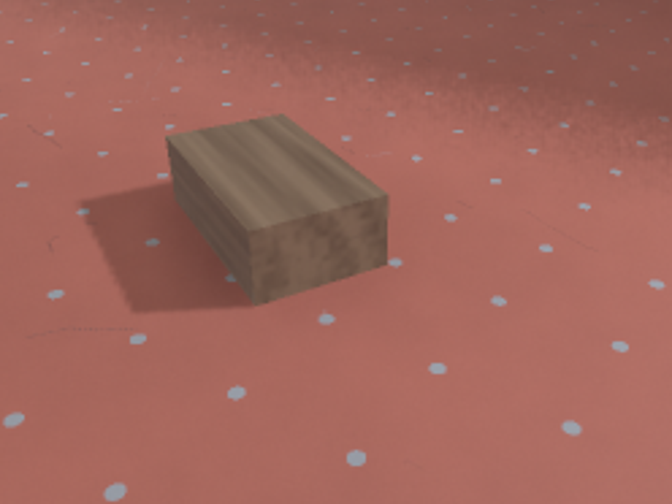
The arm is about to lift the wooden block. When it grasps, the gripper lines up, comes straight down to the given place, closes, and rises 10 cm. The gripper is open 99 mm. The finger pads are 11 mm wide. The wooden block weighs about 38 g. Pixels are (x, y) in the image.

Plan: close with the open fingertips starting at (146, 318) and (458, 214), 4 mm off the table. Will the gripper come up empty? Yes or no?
No
